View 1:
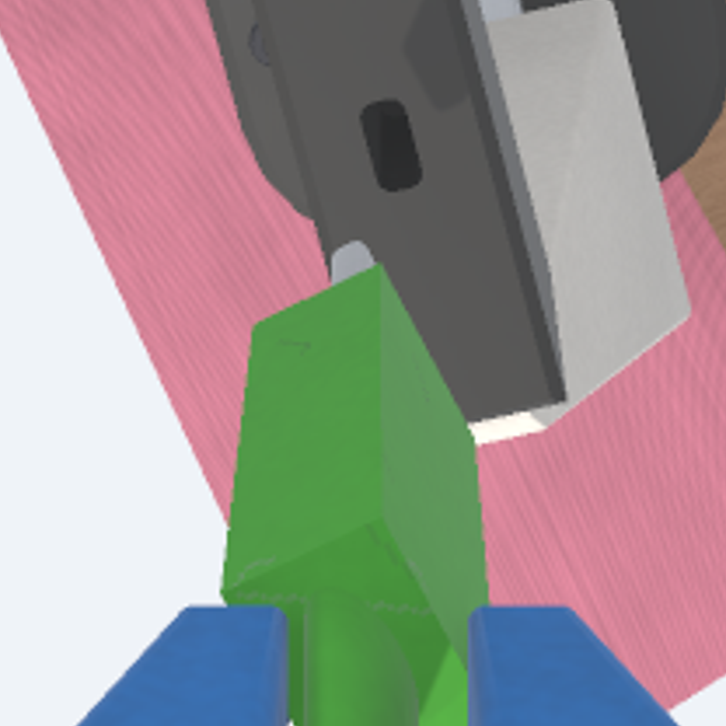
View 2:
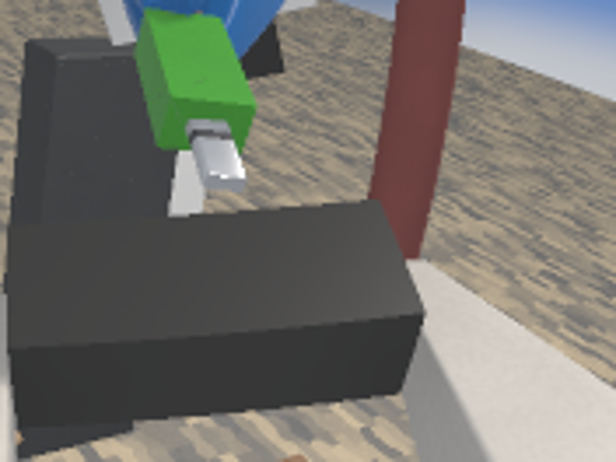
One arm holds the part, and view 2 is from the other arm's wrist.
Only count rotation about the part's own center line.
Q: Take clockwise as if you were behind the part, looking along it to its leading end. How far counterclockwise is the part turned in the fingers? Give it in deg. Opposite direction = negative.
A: +27.1
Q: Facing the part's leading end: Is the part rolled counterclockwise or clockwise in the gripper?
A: Clockwise
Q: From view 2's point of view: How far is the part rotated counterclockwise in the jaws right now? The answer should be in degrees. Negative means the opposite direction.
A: -27.1
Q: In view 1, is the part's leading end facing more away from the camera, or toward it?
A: Away
